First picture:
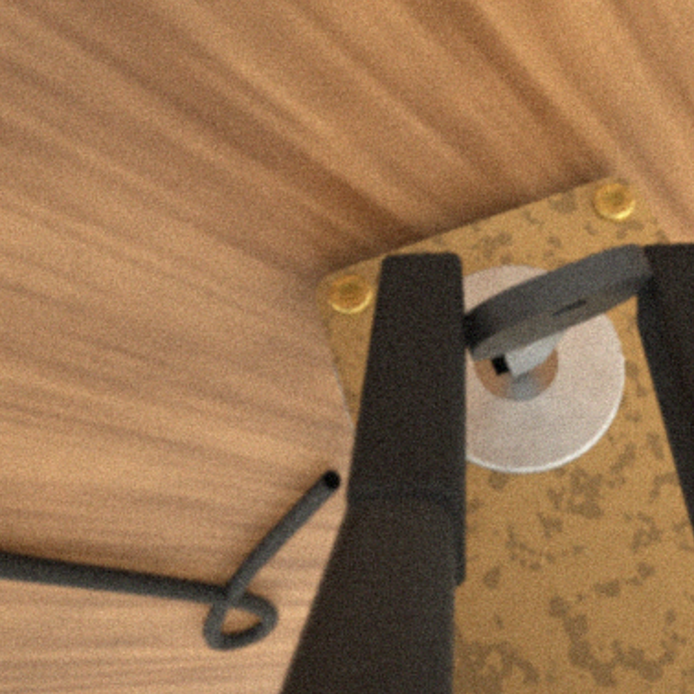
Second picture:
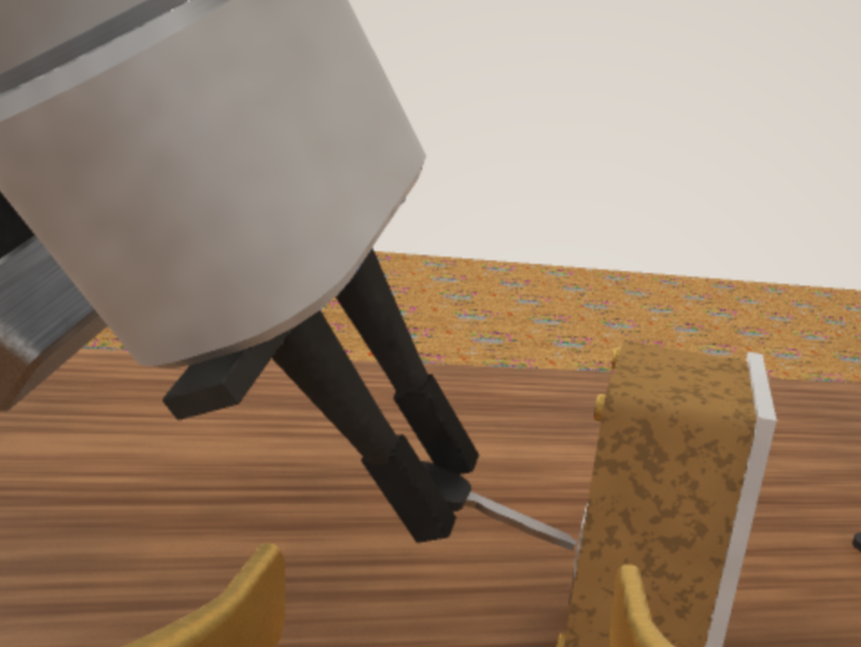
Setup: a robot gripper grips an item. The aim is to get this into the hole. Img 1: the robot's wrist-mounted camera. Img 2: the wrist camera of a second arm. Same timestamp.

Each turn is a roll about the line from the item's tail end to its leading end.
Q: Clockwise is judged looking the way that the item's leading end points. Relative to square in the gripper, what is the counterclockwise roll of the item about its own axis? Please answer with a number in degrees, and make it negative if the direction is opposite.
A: +20
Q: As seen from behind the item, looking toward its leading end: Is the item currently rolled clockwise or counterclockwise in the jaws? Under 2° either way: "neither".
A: counterclockwise
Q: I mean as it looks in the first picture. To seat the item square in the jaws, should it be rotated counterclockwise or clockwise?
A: clockwise
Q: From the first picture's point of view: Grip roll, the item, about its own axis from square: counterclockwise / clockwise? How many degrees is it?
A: 20° counterclockwise
